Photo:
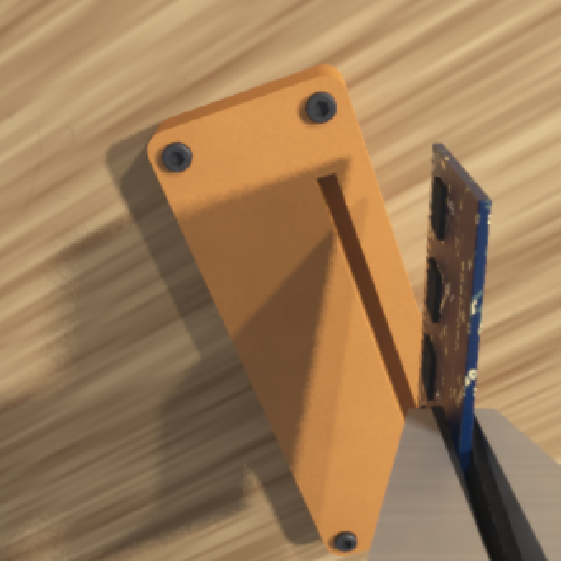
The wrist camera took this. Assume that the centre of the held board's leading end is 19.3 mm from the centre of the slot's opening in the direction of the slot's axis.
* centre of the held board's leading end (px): (423, 364)
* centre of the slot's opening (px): (388, 353)
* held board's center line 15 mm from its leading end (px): (434, 403)
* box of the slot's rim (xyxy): [316, 173, 446, 498]
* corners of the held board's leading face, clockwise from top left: (431, 153), (441, 154), (416, 541), (409, 541)
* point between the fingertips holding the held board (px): (445, 448)
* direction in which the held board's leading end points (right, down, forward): [0.04, -0.31, 0.95]
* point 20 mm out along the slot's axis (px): (399, 410)
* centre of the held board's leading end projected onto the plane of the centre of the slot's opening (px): (409, 313)
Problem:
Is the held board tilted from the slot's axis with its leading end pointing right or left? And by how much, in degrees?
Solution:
0°
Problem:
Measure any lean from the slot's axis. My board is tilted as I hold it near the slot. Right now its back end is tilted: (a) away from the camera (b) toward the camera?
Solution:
b
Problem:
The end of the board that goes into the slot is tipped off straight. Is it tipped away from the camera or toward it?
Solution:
away
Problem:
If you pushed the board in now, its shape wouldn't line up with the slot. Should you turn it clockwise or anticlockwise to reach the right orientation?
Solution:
Turn it anticlockwise.
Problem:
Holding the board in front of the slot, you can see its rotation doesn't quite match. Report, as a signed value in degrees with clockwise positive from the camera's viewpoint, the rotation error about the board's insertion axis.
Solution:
+19 degrees
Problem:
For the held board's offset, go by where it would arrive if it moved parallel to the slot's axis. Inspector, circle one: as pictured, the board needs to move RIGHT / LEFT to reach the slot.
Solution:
Left
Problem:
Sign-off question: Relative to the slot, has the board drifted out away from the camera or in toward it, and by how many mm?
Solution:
In toward the camera, 9 mm
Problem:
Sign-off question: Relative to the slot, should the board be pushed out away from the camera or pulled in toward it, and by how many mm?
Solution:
Out away from the camera, 9 mm
